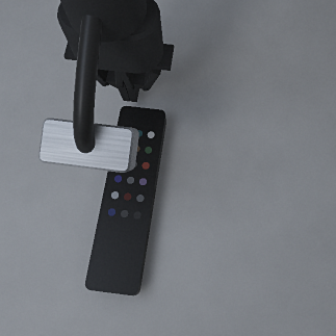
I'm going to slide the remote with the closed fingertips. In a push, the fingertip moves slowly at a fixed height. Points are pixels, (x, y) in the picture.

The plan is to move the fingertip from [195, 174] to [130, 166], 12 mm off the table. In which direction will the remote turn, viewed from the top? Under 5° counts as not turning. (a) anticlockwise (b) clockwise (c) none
a

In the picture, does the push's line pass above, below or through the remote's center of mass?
Above it

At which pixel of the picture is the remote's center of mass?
[129, 194]

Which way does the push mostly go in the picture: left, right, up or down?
left
